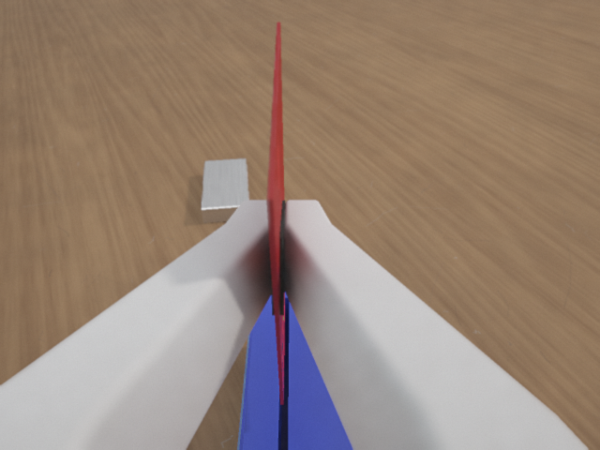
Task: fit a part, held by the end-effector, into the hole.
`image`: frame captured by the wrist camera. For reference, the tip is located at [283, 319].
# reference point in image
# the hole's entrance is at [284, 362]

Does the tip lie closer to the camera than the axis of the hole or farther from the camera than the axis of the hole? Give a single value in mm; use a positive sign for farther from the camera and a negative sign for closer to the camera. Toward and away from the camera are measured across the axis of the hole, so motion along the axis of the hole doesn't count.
+7.2
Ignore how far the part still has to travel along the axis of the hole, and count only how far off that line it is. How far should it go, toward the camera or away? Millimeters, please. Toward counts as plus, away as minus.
+7.2 mm
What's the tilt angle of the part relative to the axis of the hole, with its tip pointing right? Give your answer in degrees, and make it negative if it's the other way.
0
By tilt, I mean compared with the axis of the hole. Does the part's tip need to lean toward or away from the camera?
It needs to lean toward the camera.
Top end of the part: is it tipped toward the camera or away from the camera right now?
toward
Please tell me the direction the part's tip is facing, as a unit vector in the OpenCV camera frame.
[0.00, 0.66, 0.75]
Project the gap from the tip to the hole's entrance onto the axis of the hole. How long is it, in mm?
13.9 mm
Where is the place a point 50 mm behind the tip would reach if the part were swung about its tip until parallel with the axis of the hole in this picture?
[280, 198]
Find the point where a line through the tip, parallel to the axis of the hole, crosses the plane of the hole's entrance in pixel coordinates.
[283, 344]
